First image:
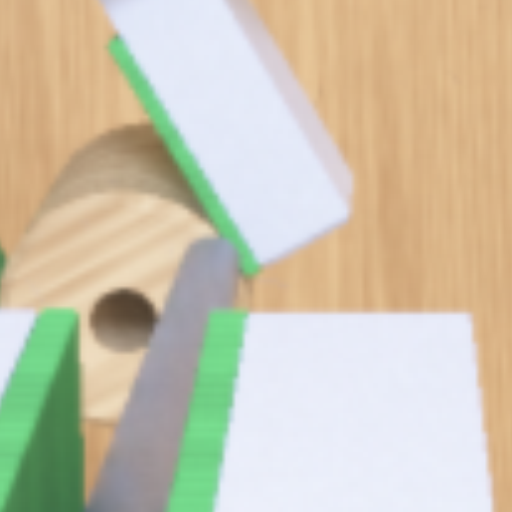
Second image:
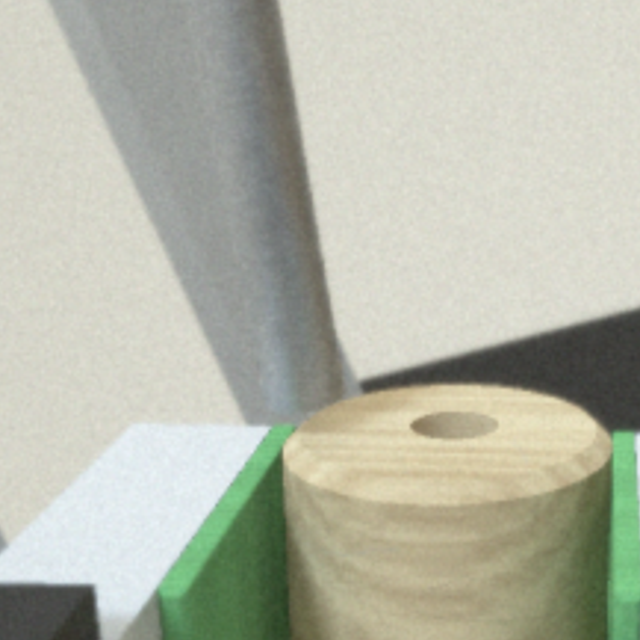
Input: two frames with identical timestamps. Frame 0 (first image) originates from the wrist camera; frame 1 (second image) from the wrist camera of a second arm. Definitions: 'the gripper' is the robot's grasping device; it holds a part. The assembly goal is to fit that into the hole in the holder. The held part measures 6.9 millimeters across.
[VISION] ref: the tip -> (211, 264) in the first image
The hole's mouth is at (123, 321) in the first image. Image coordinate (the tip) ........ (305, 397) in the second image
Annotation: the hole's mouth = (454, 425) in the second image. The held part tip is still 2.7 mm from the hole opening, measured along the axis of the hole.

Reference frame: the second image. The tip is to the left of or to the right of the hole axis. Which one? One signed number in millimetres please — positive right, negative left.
-13
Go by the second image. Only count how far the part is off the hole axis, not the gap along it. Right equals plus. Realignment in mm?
13 mm
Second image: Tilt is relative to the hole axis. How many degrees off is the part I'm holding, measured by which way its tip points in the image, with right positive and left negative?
7°
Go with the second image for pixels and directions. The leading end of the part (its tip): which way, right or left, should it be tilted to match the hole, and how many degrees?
Left, 7°
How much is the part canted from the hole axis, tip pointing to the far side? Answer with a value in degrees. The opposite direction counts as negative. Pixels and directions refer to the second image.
5
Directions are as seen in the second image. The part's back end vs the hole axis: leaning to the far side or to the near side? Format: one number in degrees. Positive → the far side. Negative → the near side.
-5
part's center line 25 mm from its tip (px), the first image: (204, 294)
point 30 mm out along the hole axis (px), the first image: (93, 407)
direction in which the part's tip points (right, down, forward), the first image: [-0.14, -0.07, 0.99]
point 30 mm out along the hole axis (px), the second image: (453, 83)
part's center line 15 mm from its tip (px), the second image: (275, 232)
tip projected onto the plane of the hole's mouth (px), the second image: (307, 426)
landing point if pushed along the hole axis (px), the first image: (213, 258)
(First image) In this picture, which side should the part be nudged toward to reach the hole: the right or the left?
It should be nudged toward the left.
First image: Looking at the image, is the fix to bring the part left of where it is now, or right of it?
The fix is to bring it left.
